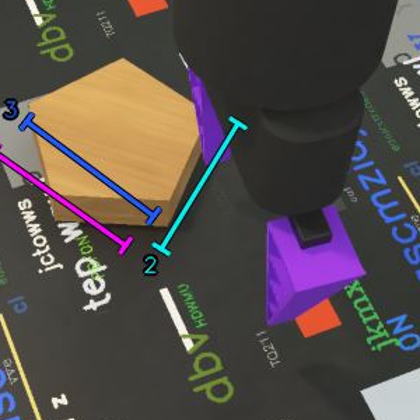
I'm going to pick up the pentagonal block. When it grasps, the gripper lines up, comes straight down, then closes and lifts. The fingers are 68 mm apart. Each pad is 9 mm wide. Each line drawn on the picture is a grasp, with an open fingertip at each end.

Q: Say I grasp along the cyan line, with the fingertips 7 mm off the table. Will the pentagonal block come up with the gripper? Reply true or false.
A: false
